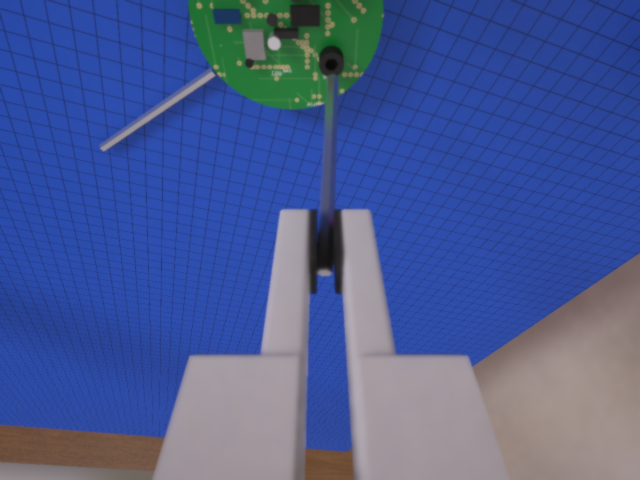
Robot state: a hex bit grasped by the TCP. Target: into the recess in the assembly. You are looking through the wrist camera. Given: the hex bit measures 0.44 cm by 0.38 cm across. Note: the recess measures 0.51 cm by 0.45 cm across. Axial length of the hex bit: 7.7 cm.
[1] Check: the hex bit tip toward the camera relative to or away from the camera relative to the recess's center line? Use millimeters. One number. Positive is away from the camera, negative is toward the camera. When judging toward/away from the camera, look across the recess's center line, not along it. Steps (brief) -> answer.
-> Tip at [332, 78], recess at [331, 65]
Gap along the axis ≈ 16.3 mm
Pushed straight in, it lands at [331, 57]
Its miss has a component of 7.7 px toward the camera
Scale that way ≈ 2.59 px/mm
Offset = 7.7 / 2.59 = 3.0 mm
Answer: -3.0
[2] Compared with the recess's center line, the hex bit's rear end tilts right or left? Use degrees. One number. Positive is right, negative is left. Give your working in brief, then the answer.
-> Tip at [332, 78]
50 mm back along its center line: [328, 188]
If it were straight, that would be at [336, 169]
The difference has a component of 9.4 px left
At about 3.6 px/mm, that's 9.4 / 3.6 = 2.6 mm
Its rear end leans asin(2.6 / 50) = 3° that way, so its tip points right
Answer: -3
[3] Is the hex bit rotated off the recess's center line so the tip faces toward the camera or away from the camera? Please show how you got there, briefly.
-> Tip at [332, 78]
50 mm back along its center line: [328, 188]
If it were straight, that would be at [336, 169]
The difference has a component of 19.7 px away from the camera
At about 2.76 px/mm, that's 19.7 / 2.76 = 7.1 mm
Its rear end leans asin(7.1 / 50) = 8° that way, so its tip points toward the camera
Answer: Toward
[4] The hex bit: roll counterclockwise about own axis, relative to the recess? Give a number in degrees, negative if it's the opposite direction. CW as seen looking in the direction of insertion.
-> 15
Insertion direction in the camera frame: [0.00, -0.76, 0.65]
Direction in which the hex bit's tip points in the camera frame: [0.04, -0.84, 0.53]
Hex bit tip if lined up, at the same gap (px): [332, 86]
